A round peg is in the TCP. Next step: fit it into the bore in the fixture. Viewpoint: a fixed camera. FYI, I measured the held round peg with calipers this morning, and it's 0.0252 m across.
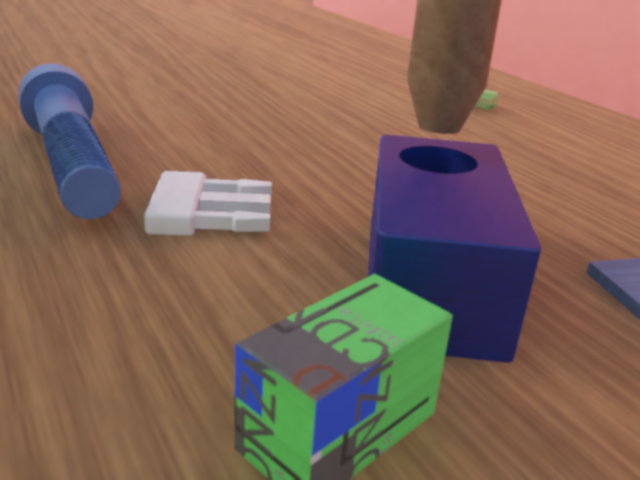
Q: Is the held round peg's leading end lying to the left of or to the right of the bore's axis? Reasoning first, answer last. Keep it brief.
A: Lower end at [439, 129], bore at [438, 159]
Gap along the axis ≈ 7.8 mm
Pushed straight in, it lands at [435, 151]
Its miss has a component of 3.7 px to the left
Scale that way ≈ 3.09 px/mm
Offset = 3.7 / 3.09 = 1.2 mm
Answer: Left
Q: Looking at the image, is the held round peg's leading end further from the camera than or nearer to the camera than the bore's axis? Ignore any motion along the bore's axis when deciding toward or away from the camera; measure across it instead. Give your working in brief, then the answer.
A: Lower end at [439, 129], bore at [438, 159]
Gap along the axis ≈ 7.8 mm
Pushed straight in, it lands at [435, 151]
Its miss has a component of 6.9 px further from the camera
Scale that way ≈ 1.02 px/mm
Offset = 6.9 / 1.02 = 6.8 mm
Answer: Further
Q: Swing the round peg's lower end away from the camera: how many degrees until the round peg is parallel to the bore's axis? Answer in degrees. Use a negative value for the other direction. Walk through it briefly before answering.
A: Lower end at [439, 129]
30 mm back along its center line: [453, 33]
If it were straight, that would be at [453, 34]
The difference has a component of 1.7 px further from the camera
At about 0.57 px/mm, that's 1.7 / 0.57 = 3.0 mm
Its rear end leans asin(3.0 / 30) = 6° that way, so its lower end points nearer to the camera
Answer: 6
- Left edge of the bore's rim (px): [399, 153]
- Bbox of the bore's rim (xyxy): [399, 145, 478, 173]
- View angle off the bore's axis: 70°
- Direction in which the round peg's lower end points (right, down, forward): [-0.08, 0.92, 0.37]
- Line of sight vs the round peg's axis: 79°
